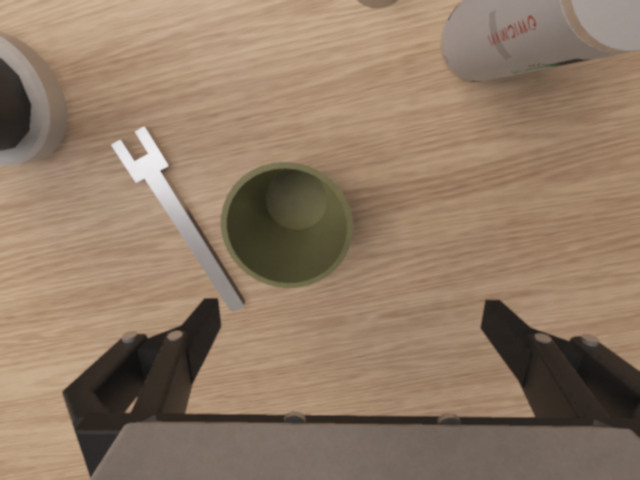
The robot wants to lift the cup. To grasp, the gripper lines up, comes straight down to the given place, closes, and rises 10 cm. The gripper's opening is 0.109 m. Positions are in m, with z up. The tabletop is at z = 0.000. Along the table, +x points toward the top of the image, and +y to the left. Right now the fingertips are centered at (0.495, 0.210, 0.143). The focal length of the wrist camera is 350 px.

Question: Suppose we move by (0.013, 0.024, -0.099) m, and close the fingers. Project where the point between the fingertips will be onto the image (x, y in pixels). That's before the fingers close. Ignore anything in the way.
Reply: (305, 215)

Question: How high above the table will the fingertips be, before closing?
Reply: 0.043 m

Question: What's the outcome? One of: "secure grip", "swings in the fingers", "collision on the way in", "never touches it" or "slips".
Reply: secure grip
